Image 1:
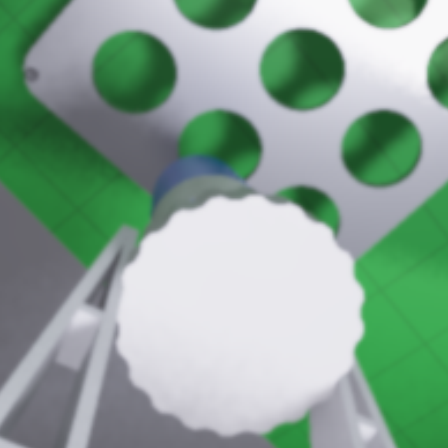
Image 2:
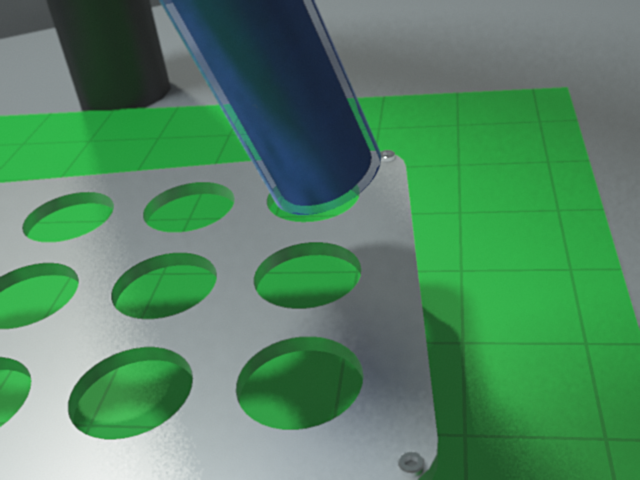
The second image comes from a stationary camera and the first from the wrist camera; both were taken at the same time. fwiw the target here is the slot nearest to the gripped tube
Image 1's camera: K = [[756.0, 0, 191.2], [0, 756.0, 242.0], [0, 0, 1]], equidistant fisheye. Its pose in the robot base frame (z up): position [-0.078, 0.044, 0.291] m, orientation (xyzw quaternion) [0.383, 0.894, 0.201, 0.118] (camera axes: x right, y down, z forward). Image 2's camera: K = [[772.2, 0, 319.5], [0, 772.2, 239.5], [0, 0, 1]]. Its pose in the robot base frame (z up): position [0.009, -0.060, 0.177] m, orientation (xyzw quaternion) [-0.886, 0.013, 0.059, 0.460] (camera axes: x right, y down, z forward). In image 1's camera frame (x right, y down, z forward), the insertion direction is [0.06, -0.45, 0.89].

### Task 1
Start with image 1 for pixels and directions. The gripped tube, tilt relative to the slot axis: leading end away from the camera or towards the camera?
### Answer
away
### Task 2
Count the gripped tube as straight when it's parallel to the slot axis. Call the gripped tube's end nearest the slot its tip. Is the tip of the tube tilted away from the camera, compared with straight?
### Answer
Yes
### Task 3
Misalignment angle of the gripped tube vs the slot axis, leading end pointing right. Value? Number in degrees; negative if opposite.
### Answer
-4.1
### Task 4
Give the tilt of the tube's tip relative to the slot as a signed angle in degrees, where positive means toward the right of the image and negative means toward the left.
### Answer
-4.1°
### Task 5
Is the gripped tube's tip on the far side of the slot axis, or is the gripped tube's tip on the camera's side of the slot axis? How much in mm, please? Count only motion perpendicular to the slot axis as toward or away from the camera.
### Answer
far side, 6.7 mm
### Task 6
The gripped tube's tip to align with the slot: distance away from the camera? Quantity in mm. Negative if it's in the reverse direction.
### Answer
-6.7
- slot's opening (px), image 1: [220, 149]
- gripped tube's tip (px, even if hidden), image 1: [198, 200]
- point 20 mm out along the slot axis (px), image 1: [218, 171]
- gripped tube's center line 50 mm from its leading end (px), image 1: [208, 228]
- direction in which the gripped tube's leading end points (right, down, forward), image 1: [-0.04, -0.18, 0.98]
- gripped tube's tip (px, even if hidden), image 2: [327, 177]
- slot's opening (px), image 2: [307, 273]
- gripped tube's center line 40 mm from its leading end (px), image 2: [255, 33]
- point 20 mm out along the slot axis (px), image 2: [296, 209]
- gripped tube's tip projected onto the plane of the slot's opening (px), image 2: [340, 271]
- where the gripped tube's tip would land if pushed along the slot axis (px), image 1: [202, 166]
